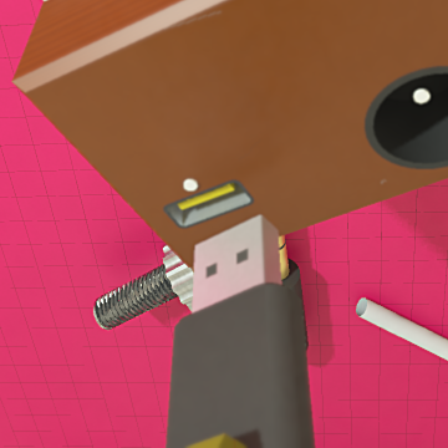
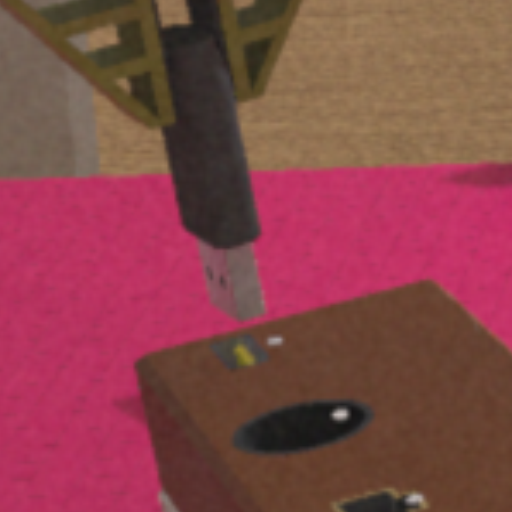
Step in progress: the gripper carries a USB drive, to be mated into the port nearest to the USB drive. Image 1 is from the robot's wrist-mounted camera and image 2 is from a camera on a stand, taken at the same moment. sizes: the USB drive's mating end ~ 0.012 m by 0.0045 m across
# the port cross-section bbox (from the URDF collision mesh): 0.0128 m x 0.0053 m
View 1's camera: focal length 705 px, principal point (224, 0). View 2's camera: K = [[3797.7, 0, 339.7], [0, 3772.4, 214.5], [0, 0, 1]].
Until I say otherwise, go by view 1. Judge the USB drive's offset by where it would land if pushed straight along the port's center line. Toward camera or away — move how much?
2.7 mm away from the camera.
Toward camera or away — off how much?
2.7 mm toward the camera.
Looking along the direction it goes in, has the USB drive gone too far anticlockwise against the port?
Yes
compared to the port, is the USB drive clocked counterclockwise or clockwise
counterclockwise
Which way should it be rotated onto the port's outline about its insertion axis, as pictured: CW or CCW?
CW
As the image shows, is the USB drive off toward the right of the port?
Yes
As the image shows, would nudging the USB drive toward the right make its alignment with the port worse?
Yes
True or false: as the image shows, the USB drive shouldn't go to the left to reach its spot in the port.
False
